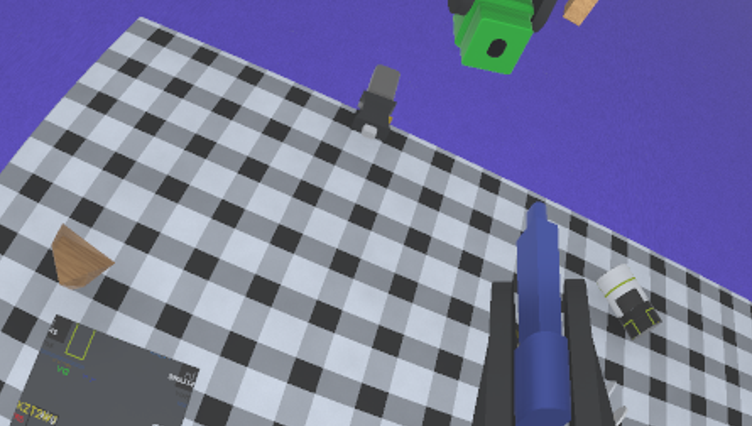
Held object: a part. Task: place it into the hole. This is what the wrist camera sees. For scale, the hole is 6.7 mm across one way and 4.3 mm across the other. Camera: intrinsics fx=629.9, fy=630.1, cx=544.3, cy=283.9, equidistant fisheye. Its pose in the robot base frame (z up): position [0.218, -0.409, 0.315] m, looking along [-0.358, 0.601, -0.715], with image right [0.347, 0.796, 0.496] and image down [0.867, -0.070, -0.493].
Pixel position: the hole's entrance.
(496, 48)

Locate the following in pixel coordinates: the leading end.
(536, 210)

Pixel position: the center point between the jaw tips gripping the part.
(539, 294)

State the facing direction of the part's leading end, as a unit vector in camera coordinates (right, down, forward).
[-0.03, -0.77, 0.64]

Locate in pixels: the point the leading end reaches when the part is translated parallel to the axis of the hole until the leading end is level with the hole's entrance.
(511, 57)

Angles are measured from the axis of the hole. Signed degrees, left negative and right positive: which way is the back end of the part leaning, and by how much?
-5°

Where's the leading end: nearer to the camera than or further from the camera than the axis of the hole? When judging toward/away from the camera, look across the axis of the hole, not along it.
Further

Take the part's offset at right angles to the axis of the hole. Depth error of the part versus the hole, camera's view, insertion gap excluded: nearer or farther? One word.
farther

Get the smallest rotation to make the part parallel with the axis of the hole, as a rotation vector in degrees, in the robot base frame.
[2, 6, 11]

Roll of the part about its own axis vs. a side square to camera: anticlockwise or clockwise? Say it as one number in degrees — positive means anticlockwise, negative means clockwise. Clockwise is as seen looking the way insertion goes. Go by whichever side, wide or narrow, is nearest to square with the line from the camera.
-31

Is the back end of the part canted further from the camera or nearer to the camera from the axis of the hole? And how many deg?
Nearer, 11°

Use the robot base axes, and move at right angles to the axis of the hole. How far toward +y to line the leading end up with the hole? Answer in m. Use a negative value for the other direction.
-0.0053

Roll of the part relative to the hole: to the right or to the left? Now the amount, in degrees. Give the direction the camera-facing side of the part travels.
Right, 7°

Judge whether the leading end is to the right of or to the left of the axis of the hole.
Right

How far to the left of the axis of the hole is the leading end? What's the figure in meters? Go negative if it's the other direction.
-0.0037

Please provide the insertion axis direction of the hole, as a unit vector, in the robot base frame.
[-0.97, 0.24, 0.02]

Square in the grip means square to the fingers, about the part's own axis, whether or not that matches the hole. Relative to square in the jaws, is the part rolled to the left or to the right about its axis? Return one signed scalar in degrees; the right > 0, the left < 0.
31
